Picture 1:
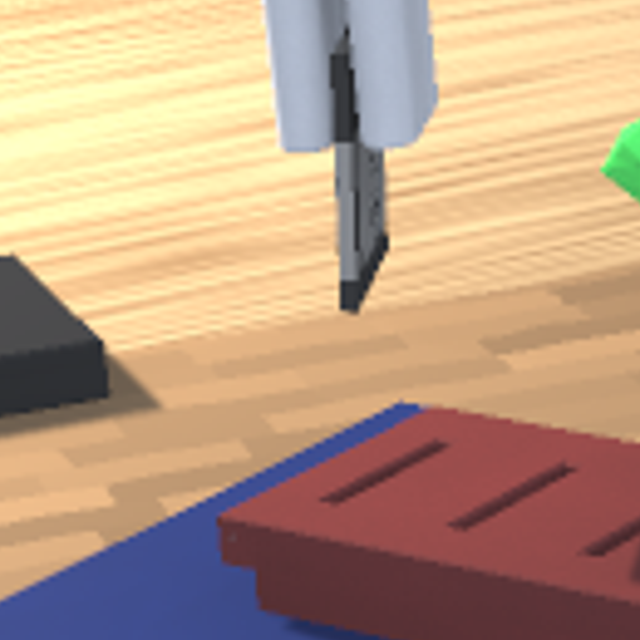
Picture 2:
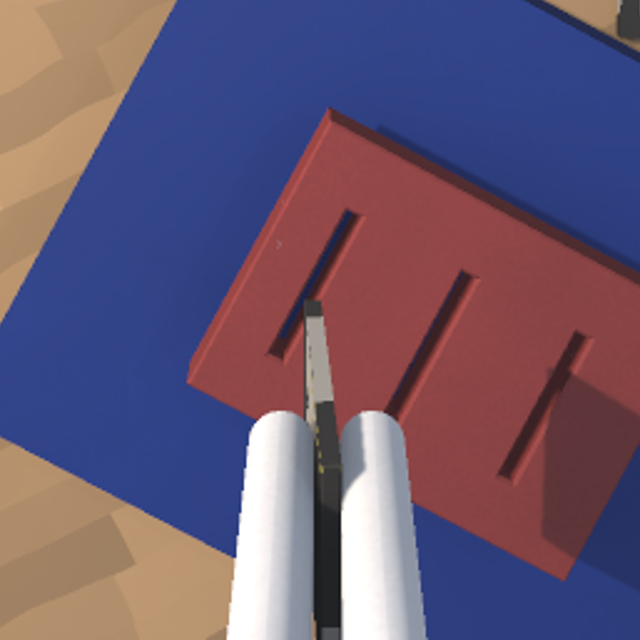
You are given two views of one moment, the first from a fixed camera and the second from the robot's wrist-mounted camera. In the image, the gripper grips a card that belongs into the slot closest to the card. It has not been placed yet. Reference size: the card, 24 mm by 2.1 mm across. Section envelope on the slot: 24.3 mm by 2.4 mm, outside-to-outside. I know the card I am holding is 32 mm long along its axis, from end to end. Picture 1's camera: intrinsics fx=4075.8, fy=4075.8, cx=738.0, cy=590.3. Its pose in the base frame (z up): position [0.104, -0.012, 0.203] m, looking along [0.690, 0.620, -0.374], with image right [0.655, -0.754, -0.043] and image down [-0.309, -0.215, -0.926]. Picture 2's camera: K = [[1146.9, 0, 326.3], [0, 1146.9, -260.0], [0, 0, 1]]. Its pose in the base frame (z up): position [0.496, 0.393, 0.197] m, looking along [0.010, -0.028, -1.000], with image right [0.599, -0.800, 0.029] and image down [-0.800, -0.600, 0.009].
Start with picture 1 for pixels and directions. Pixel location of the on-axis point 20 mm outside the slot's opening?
(376, 318)

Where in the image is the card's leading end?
(365, 281)

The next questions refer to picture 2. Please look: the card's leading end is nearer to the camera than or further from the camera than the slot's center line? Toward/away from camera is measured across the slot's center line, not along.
Further

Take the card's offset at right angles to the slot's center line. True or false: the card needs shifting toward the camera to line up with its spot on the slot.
True

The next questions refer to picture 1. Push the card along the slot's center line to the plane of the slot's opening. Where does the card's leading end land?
(380, 474)

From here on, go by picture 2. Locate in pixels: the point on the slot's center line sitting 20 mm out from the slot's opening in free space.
(318, 360)

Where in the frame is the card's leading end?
(312, 392)

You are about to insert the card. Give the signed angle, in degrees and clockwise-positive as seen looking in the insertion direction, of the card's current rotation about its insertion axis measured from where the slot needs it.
-29°

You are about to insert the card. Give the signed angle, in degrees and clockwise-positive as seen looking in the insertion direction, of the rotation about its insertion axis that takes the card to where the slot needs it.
+29°

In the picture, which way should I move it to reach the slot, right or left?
right

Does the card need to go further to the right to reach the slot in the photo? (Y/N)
Y

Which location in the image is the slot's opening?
(315, 286)

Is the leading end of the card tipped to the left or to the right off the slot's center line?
Left

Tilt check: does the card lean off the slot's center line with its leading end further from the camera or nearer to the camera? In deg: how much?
Nearer, 1°

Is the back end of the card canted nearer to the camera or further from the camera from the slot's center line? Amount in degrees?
Further, 1°

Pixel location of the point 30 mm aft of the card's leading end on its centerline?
(329, 570)

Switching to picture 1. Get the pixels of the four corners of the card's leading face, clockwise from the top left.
(371, 250), (388, 251), (358, 314), (341, 314)

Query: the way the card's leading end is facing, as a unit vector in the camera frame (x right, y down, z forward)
[0.00, 0.92, 0.39]

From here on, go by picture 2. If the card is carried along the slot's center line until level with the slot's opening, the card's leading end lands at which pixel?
(309, 295)

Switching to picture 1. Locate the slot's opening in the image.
(388, 470)

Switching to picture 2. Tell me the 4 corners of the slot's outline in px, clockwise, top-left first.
(347, 211), (361, 218), (283, 362), (269, 355)

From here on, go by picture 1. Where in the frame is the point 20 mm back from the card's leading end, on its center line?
(358, 124)

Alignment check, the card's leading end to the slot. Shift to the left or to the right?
Right

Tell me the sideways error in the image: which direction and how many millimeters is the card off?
Left, 1.0 mm
